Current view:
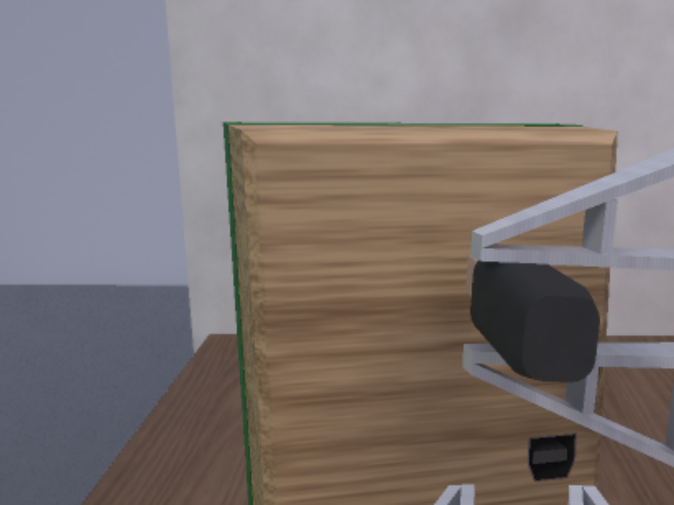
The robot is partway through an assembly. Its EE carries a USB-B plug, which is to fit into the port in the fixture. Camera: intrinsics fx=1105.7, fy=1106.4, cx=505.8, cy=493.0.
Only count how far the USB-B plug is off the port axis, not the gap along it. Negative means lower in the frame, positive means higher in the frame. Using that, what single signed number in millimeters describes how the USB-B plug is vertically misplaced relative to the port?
+33.0 mm
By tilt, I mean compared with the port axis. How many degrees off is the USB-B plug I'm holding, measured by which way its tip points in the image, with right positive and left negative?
9.4°
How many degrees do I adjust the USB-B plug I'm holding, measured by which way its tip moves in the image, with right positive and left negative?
-9.4°
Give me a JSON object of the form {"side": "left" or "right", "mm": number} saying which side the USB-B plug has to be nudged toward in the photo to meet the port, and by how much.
{"side": "right", "mm": 13.8}
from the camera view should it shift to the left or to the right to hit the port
to the right
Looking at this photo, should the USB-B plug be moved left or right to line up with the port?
It should be moved right.
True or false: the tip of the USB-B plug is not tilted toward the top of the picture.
True
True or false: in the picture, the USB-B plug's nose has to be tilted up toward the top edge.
True
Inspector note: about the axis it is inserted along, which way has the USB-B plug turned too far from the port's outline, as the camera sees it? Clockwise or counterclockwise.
clockwise
